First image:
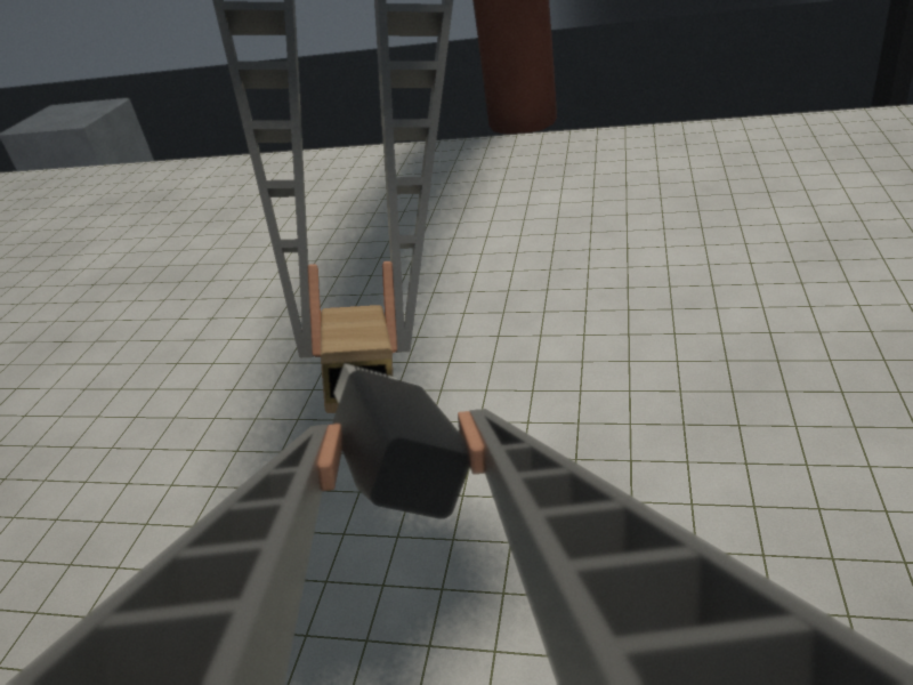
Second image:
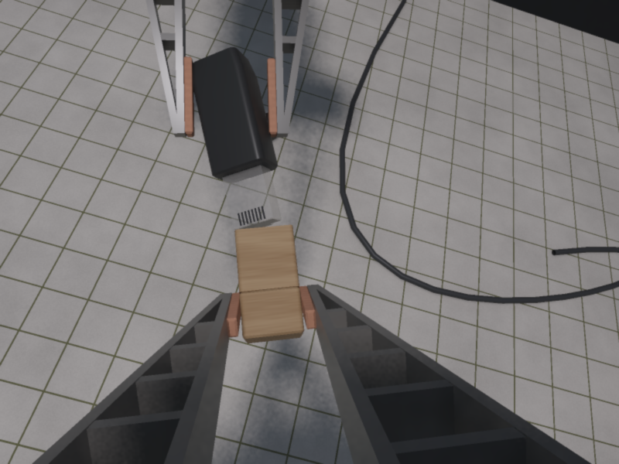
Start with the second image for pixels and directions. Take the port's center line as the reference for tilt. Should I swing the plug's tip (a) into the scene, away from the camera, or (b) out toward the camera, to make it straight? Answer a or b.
b
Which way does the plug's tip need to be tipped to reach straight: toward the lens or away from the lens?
Toward the lens, by 8°.
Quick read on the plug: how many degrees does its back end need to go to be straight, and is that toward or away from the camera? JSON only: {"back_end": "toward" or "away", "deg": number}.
{"back_end": "away", "deg": 8}
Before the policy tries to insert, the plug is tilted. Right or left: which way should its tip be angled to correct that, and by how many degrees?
Left, 8 degrees
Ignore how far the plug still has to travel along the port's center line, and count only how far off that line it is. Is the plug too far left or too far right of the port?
left
